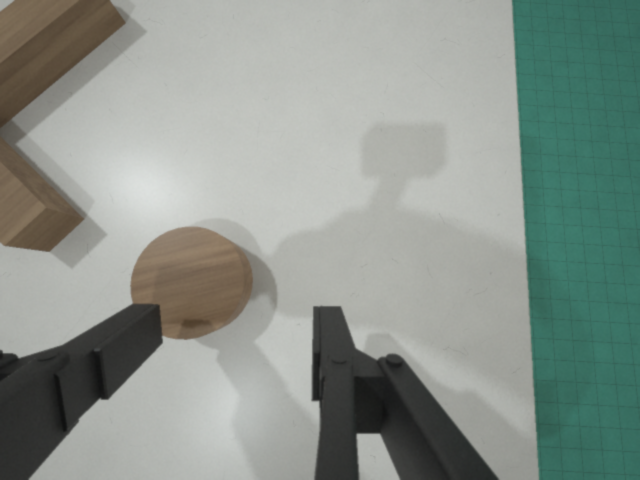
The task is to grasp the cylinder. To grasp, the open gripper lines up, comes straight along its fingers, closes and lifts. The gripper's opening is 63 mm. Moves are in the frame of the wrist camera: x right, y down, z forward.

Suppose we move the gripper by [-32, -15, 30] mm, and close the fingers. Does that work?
Yes.
